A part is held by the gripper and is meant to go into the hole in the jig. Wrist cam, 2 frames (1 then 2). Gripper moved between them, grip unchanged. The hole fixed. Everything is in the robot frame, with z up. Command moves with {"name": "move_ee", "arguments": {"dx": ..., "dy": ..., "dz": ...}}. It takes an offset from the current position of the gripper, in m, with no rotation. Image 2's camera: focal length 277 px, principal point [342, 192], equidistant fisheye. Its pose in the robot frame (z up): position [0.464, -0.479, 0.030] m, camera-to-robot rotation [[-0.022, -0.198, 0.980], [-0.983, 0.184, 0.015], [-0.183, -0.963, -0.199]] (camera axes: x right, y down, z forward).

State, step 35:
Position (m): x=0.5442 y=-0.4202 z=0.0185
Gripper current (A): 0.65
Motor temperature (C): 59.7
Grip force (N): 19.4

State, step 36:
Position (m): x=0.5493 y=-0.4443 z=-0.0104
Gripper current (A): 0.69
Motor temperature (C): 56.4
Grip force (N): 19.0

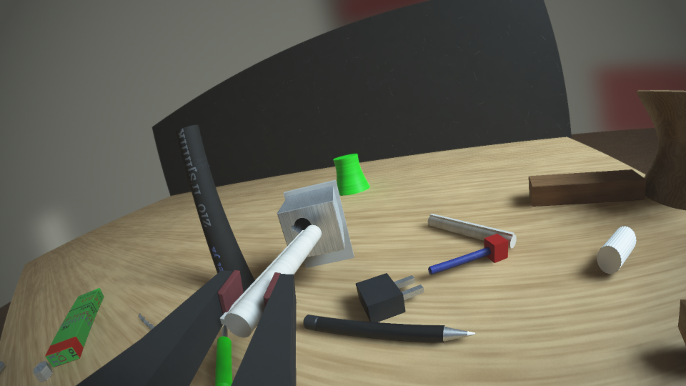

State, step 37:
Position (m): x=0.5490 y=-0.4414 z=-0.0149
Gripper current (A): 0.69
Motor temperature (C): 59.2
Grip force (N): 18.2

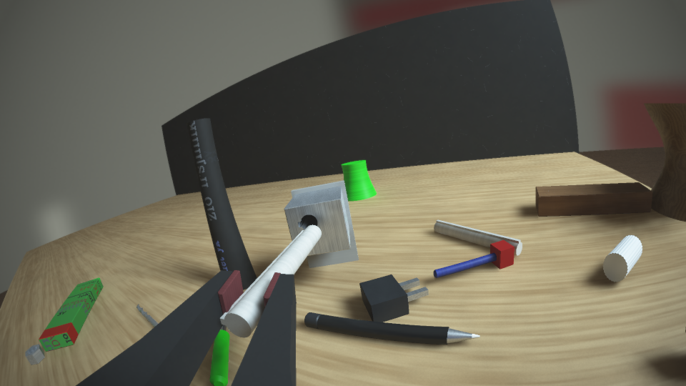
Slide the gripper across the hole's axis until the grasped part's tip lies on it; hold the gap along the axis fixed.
{"name": "move_ee", "arguments": {"dx": 0.0001, "dy": 0.0031, "dz": 0.0028}}
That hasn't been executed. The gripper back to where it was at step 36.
{"name": "move_ee", "arguments": {"dx": 0.0003, "dy": -0.0029, "dz": 0.0045}}
